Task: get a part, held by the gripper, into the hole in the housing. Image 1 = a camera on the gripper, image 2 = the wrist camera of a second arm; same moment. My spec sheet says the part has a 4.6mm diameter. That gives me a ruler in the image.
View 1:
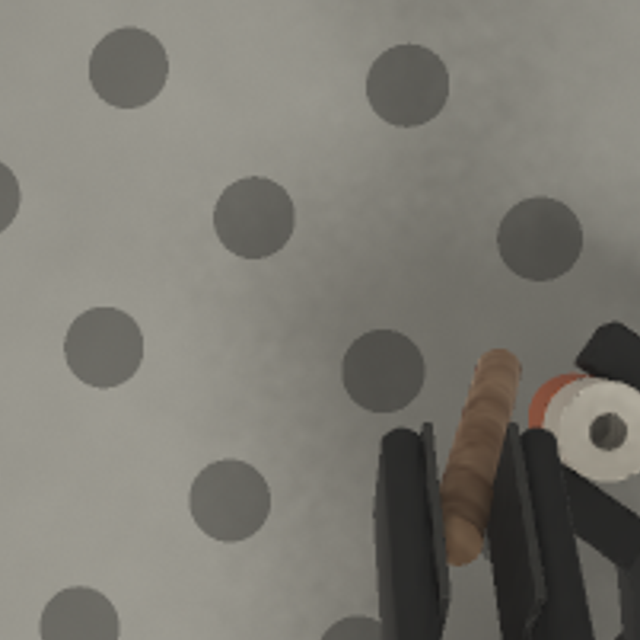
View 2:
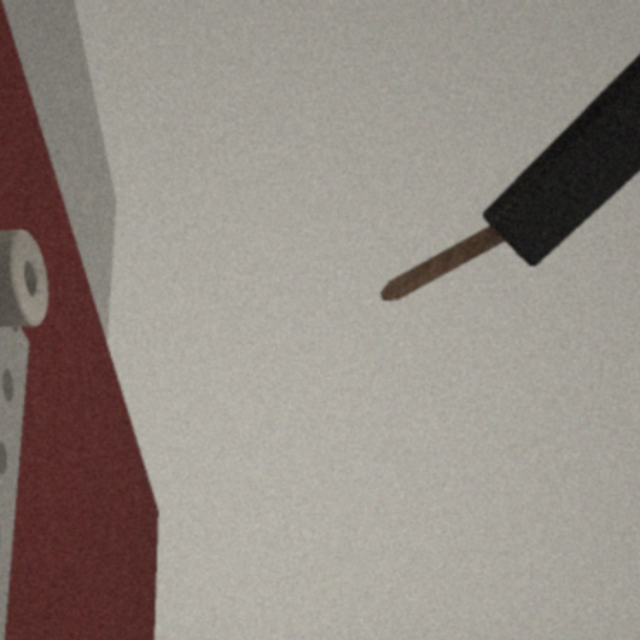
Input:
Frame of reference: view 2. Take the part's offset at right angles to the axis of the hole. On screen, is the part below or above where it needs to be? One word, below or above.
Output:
below
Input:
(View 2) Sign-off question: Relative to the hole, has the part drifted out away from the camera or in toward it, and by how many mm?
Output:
Out away from the camera, 31.0 mm
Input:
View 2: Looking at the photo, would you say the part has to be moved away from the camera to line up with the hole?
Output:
No
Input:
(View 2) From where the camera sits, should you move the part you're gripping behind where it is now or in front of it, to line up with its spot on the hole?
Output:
In front
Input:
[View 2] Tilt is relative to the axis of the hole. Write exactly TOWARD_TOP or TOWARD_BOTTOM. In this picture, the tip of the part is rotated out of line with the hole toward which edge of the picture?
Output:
TOWARD_BOTTOM
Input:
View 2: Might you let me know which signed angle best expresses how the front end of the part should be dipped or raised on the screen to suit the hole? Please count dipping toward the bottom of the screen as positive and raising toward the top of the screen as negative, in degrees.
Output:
-26°
